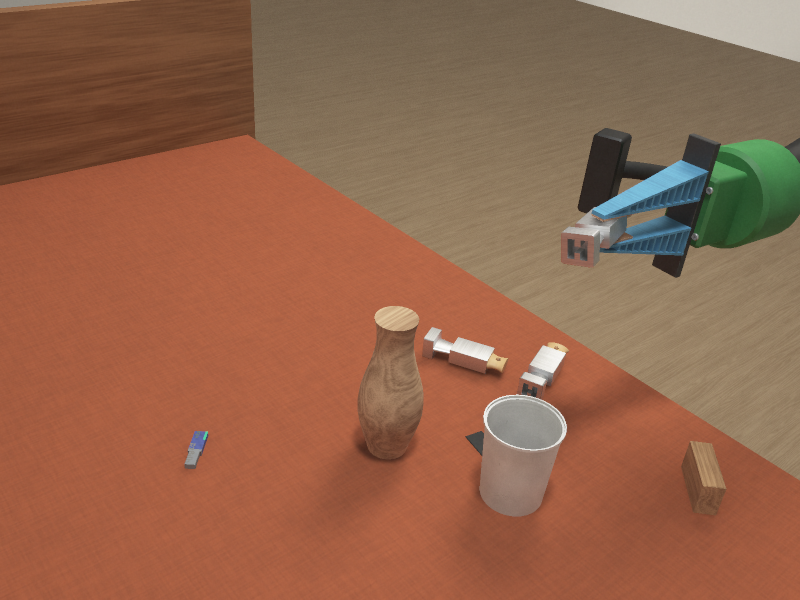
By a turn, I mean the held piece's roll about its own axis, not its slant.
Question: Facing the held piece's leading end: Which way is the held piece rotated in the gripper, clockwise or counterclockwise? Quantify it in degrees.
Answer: counterclockwise, 11 degrees
